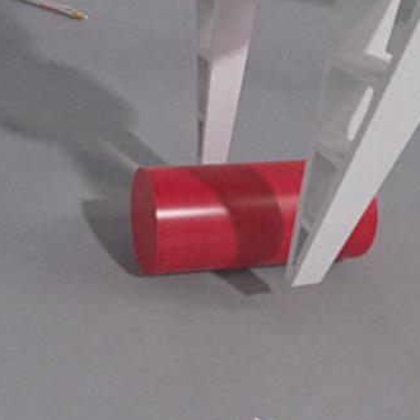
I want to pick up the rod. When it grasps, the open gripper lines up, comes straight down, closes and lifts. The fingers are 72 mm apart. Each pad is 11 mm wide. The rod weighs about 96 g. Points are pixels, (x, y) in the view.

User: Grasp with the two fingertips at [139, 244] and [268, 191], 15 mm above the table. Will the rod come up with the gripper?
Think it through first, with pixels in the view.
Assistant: Way in: a finger hits the rod at [282, 175].
Answer: No
